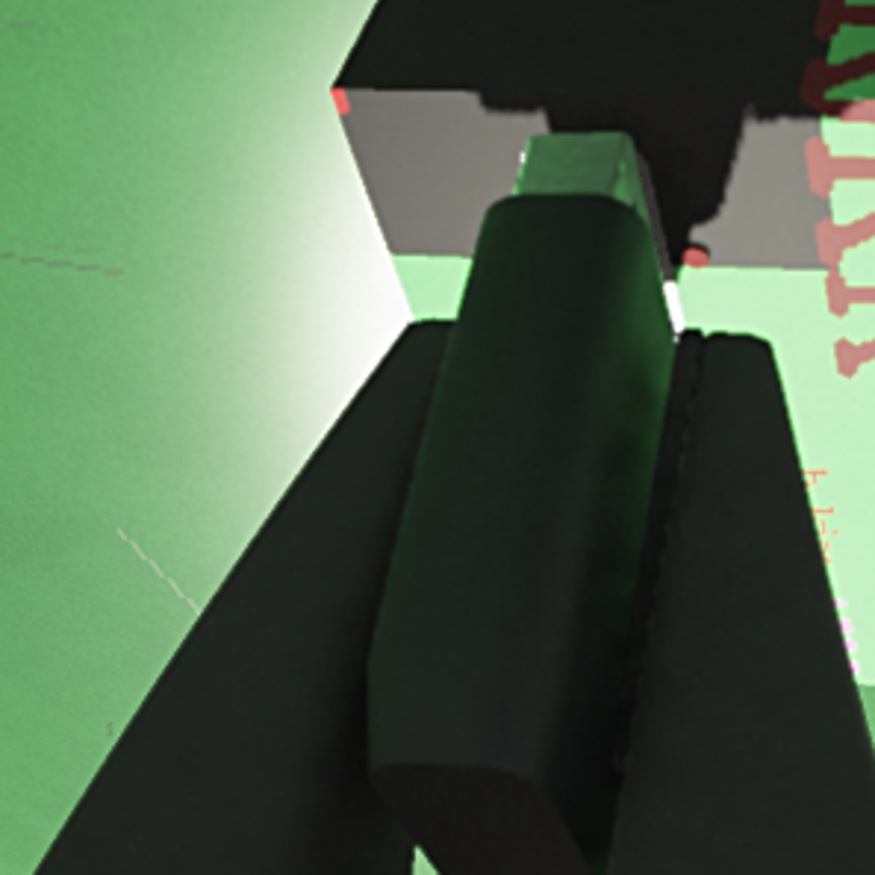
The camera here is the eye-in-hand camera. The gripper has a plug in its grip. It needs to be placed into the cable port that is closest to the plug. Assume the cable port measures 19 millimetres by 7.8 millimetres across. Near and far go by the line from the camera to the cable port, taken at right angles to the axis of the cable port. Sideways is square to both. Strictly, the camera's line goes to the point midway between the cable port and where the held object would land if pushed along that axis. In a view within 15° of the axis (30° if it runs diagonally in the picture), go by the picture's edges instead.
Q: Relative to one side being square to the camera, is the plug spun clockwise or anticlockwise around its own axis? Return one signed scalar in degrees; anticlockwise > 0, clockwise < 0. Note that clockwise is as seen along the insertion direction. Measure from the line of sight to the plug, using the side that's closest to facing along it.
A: +19.6
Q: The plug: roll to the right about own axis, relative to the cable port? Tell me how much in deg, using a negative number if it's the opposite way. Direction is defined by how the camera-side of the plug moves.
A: 0.0
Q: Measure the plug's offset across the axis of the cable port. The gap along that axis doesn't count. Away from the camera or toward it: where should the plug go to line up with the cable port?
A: Away from it
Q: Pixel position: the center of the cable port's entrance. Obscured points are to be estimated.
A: [606, 252]
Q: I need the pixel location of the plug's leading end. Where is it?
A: [603, 230]
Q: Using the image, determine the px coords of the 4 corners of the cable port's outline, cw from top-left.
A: [528, 152], [636, 155], [679, 342], [581, 337]
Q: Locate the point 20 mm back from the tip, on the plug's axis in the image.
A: [555, 459]
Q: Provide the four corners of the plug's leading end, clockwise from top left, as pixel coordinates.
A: [526, 132], [631, 129], [674, 319], [579, 320]
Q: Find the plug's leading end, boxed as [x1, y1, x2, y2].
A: [526, 129, 674, 320]
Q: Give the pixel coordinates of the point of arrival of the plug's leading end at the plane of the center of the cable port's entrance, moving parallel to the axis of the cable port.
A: [608, 212]
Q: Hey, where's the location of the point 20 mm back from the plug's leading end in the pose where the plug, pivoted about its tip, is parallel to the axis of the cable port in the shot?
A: [536, 459]
